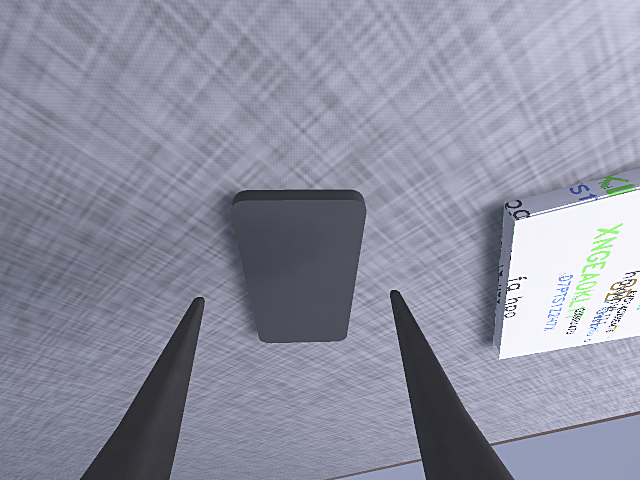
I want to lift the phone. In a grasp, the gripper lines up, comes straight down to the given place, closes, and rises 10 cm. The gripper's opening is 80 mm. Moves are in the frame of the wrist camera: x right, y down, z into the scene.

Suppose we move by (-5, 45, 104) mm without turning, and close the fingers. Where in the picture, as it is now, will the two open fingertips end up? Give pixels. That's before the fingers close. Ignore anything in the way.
(247, 333) and (354, 329)

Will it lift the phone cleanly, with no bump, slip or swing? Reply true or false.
true

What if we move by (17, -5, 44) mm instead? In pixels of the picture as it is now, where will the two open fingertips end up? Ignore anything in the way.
(262, 275) and (402, 270)

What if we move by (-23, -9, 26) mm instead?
(178, 271) and (335, 265)

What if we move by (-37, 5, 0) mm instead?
(117, 311) and (304, 304)
